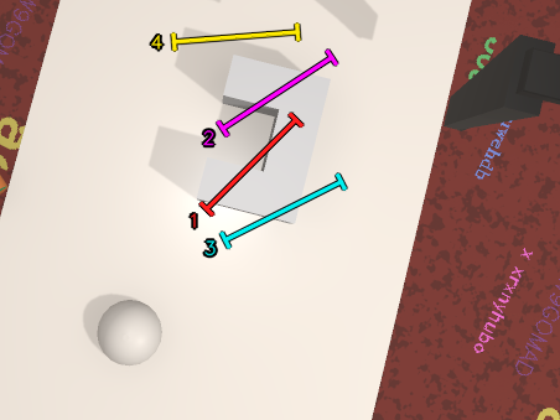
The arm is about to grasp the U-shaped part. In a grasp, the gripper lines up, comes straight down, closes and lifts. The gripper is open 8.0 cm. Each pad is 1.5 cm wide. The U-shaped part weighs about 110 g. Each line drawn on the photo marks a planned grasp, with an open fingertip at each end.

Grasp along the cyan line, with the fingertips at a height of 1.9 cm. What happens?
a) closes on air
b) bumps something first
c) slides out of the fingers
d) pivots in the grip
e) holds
c
